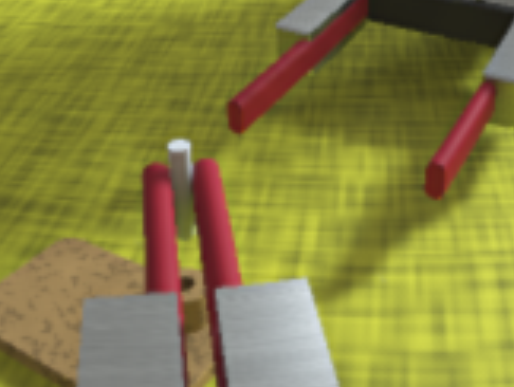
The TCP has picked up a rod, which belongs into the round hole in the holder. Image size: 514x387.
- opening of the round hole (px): (183, 283)
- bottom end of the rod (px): (185, 238)
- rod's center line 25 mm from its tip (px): (179, 157)
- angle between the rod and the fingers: 90 degrees
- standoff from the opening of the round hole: 20.2 mm
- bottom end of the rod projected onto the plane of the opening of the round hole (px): (188, 295)
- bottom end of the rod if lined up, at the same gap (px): (180, 227)
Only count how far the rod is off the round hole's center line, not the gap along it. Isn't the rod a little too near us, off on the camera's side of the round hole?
Yes
